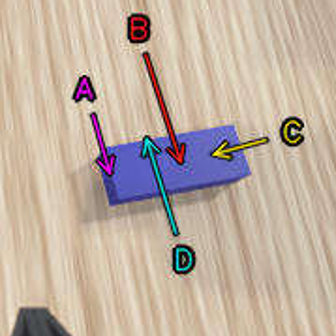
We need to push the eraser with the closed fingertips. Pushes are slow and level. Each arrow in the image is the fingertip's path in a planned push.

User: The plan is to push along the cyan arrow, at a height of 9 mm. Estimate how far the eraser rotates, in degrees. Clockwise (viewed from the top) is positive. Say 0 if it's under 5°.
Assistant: 44
